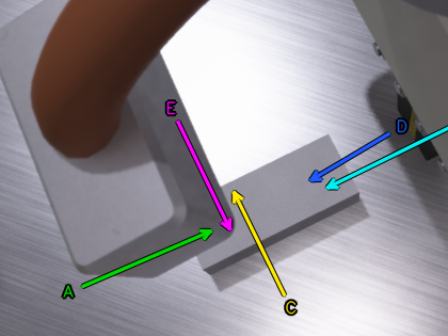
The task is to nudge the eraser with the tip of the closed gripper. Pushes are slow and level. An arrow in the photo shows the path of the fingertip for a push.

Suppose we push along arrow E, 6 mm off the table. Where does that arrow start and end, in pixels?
From (178, 121) to (229, 228)

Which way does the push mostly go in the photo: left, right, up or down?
down

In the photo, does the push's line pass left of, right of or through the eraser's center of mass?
Left of it

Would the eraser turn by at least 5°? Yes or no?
Yes
